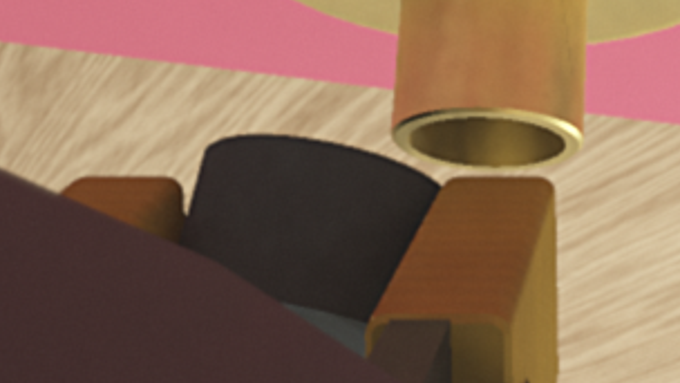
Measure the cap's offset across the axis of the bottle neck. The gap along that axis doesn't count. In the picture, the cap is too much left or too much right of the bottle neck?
Too much left

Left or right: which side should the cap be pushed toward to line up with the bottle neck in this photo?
right

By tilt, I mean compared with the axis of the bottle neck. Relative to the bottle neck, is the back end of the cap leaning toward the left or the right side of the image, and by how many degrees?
Toward the left side, 7.9 degrees

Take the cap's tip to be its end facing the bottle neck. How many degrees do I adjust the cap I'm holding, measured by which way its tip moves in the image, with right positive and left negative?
-7.9°
